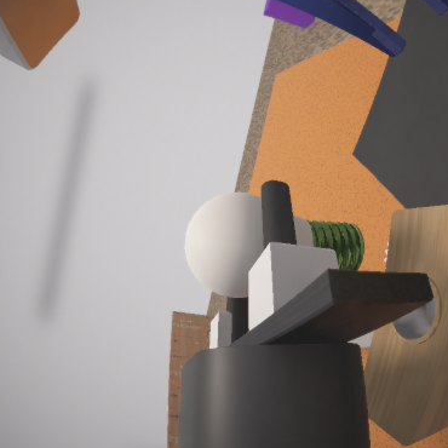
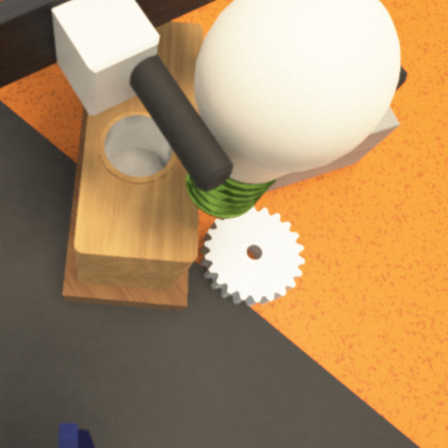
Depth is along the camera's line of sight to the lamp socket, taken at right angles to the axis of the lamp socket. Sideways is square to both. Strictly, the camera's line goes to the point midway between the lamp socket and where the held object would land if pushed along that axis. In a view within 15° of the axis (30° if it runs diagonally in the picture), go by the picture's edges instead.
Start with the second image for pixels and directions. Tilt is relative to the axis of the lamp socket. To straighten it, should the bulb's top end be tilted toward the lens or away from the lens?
Toward the lens, 5 degrees.

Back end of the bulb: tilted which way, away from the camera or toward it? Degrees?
Away from the camera, 5°

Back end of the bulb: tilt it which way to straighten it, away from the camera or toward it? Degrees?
Toward the camera, 5°

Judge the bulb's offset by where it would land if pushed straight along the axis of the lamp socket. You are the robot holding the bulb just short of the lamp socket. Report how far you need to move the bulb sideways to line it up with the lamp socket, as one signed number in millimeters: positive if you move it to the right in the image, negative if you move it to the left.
-33 mm

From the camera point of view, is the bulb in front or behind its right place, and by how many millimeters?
In front, 15 mm

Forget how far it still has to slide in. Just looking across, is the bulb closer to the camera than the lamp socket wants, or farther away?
closer
